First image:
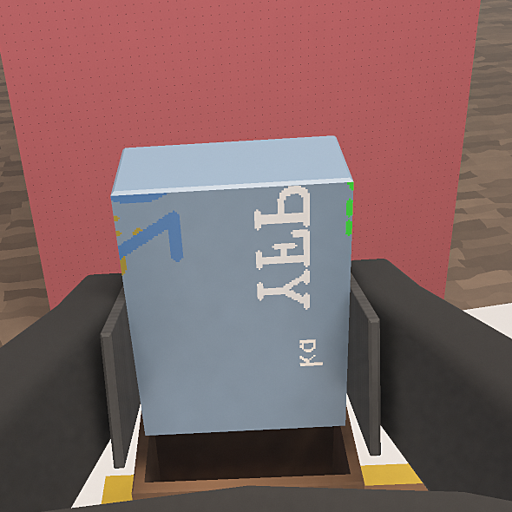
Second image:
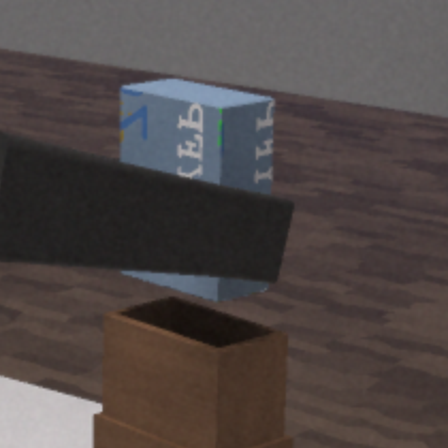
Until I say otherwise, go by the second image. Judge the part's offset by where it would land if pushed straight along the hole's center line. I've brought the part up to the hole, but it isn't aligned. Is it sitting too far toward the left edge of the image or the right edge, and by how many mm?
The left edge, 1 mm
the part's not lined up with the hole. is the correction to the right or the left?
to the right
